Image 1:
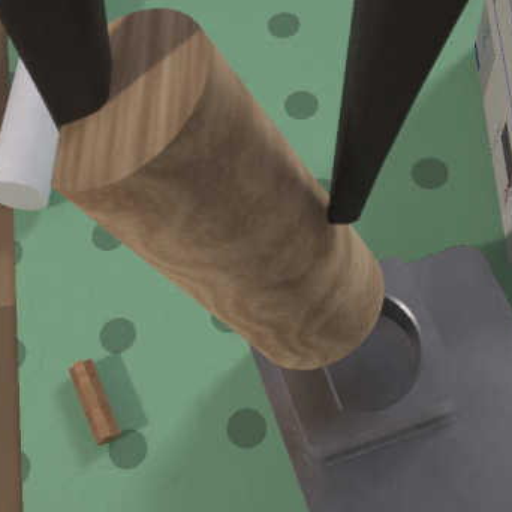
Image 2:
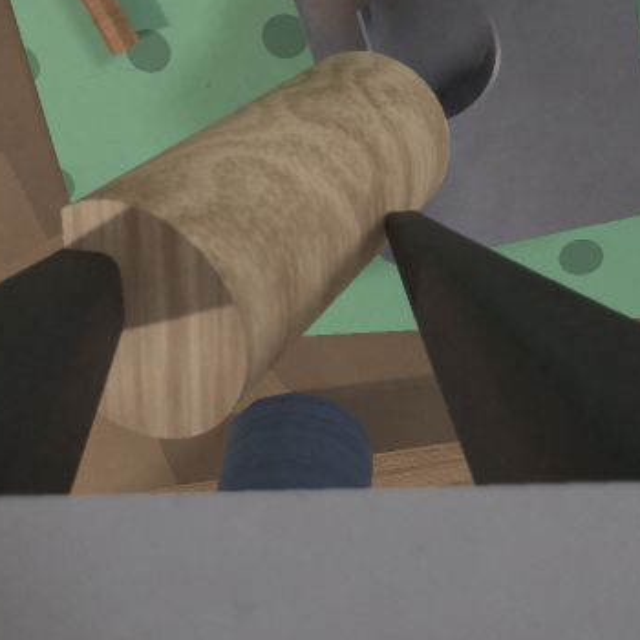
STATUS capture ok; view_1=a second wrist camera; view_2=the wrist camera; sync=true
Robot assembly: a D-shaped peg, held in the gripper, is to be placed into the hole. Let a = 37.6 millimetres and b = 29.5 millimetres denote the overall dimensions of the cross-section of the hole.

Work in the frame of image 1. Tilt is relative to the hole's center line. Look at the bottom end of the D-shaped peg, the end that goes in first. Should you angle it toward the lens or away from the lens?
away

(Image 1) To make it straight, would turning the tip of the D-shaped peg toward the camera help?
No

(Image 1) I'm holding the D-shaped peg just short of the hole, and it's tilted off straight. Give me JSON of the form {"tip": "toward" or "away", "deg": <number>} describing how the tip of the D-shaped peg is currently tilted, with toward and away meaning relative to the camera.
{"tip": "toward", "deg": 5.8}

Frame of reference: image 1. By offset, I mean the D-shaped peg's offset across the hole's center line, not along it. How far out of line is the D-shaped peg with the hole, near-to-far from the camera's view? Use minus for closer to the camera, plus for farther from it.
-0.8 mm

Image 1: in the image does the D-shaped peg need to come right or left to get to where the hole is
right

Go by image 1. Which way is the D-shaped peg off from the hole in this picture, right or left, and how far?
Left, 11.7 mm

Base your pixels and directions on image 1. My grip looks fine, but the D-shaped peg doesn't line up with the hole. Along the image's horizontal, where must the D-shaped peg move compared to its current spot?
To the right of it.

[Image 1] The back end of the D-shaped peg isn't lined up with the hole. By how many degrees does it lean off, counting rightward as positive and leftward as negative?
-20.5°

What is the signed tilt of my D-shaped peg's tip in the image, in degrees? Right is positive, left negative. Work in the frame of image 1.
20.5°

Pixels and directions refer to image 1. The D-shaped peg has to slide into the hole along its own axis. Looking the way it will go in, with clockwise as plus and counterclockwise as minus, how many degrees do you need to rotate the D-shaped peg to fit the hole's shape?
-18.2°
